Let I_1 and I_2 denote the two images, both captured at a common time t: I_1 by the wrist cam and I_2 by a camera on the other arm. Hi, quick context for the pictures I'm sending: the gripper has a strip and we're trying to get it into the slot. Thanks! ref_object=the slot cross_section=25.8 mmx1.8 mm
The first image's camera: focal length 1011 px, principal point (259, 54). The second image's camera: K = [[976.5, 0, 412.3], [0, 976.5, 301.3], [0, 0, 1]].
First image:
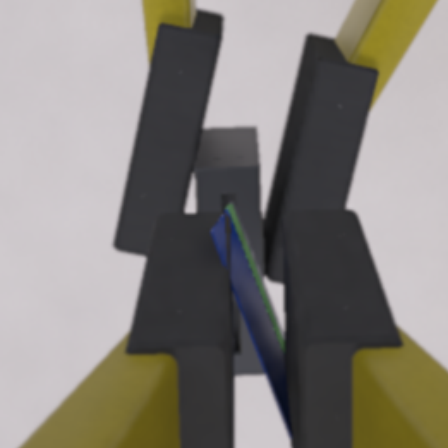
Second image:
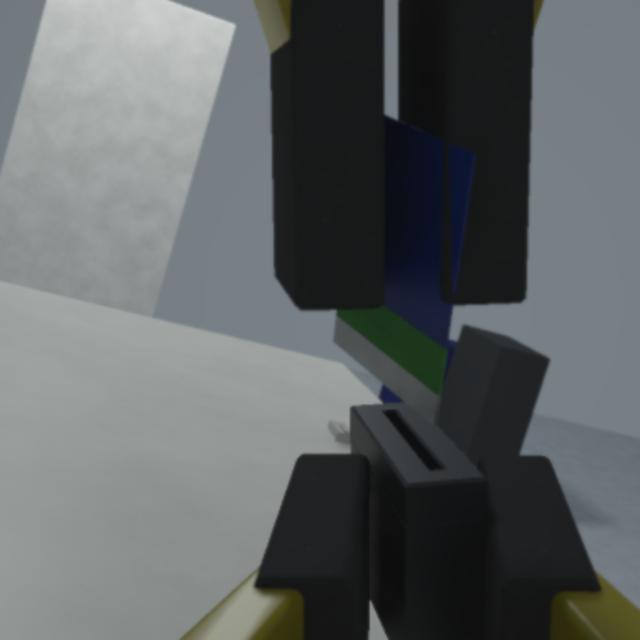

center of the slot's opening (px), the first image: (231, 274)
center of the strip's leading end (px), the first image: (262, 281)
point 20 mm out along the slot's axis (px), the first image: (230, 335)
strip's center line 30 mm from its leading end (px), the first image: (252, 329)
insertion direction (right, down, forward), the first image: [-0.02, -0.19, 0.98]
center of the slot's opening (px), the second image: (411, 437)
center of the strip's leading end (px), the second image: (381, 380)
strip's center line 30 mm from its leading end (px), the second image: (408, 149)
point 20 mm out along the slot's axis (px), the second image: (412, 287)
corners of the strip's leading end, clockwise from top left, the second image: (335, 343), (338, 343), (434, 423), (430, 423)
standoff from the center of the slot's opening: 0.86 cm
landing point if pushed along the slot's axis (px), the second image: (381, 445)
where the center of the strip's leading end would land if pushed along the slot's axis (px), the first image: (261, 258)

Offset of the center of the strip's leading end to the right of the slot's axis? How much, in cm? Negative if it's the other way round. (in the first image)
0.46

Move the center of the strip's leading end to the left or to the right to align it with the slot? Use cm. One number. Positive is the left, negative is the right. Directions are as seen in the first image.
0.46

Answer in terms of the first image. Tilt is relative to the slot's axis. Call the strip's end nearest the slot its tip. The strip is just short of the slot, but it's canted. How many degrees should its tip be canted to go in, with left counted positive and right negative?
+3°

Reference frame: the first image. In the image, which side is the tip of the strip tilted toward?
Right

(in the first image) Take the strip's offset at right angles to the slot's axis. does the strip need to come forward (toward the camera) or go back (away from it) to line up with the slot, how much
back, 2.5 mm

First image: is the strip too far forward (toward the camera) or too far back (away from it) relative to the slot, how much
too far forward, 2.5 mm

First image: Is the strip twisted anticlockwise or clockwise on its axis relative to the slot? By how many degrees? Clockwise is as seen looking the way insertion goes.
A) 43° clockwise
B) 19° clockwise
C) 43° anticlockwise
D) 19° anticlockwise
D

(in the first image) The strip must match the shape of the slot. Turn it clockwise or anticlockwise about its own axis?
clockwise

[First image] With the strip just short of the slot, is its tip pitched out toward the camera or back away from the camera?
Back away from the camera

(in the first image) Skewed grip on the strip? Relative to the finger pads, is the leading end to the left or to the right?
right

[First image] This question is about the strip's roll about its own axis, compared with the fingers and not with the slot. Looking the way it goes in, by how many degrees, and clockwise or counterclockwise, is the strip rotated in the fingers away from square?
It's rotated 20° counterclockwise away from square.

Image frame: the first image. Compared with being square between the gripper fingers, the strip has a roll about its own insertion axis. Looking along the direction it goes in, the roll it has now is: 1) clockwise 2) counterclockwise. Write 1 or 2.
2
